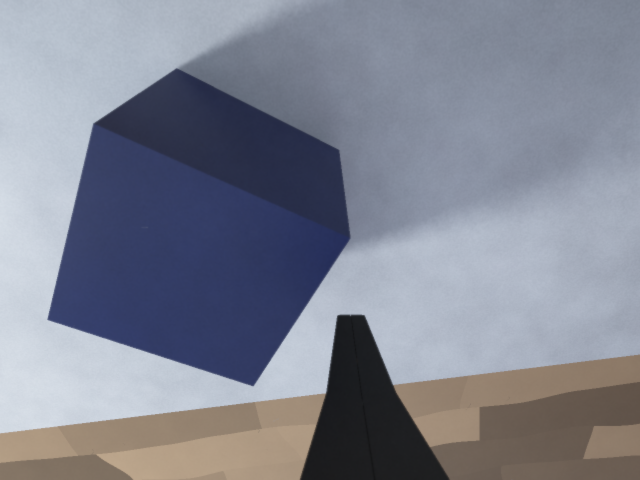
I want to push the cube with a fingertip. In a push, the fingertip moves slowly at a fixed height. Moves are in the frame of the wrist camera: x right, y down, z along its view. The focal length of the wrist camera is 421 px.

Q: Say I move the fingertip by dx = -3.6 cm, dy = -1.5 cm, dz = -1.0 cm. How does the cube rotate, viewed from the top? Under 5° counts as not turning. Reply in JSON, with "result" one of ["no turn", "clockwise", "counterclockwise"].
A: {"result": "no turn"}

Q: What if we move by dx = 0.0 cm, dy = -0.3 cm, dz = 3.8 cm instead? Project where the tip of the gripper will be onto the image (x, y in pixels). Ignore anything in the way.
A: [343, 292]

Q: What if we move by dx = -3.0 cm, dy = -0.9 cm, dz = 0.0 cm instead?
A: [251, 290]

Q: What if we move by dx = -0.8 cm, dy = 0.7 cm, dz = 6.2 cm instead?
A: [322, 310]

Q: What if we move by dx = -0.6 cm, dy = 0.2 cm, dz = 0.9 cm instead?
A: [329, 319]

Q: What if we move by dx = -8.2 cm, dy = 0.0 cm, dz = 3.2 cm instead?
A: [127, 303]

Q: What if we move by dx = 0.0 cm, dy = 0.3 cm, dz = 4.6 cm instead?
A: [342, 307]

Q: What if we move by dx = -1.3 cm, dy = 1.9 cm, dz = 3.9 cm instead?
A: [309, 349]
